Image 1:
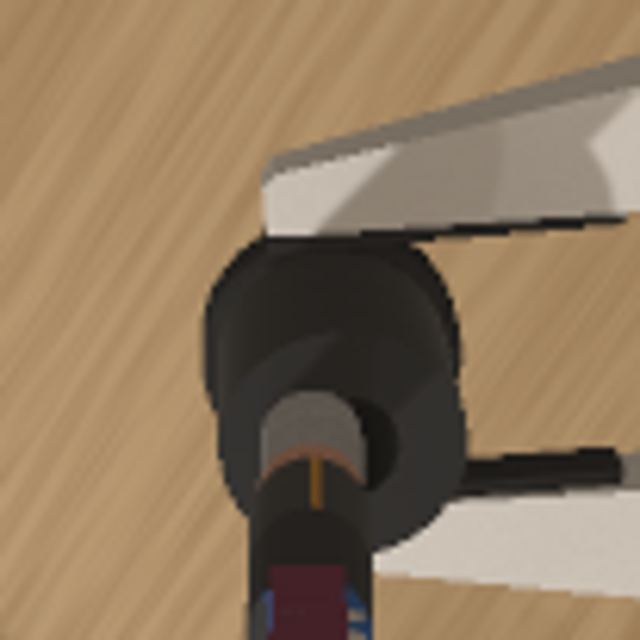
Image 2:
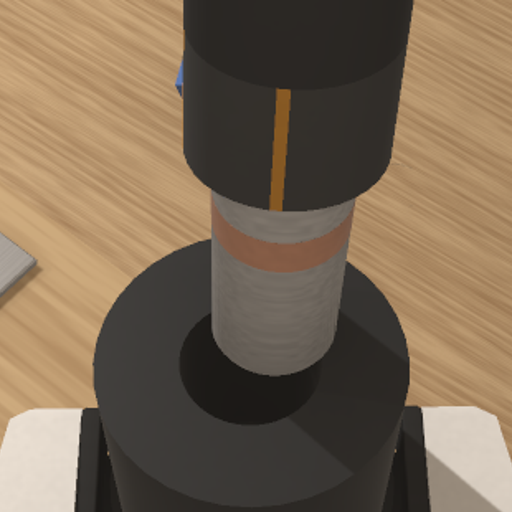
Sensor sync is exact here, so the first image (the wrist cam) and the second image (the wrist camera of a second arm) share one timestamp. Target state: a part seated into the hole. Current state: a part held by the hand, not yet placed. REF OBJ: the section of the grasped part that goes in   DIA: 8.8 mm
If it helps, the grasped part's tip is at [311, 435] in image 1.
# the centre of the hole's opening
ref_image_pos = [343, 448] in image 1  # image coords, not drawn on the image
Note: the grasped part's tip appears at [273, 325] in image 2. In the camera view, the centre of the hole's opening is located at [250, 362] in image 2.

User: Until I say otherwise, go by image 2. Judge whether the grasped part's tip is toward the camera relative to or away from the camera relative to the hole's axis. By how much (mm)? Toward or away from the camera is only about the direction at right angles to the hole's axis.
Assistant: 2.8 mm away

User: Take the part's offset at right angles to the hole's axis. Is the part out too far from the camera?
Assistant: Yes

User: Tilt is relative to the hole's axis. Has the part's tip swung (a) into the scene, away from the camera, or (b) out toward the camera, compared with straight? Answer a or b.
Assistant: b

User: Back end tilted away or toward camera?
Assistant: away
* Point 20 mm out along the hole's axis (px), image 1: [357, 552]
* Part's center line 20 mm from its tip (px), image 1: [310, 533]
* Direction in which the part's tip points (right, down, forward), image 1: [0.05, -0.45, 0.89]
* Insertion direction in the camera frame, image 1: [0.00, -0.48, 0.88]
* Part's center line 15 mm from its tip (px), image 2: [283, 184]
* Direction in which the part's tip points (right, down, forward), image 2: [0.02, 0.53, 0.85]
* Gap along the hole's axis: 0.4 mm
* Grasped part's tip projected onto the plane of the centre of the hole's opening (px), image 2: [273, 328]
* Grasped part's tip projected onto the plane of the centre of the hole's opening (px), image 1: [311, 433]
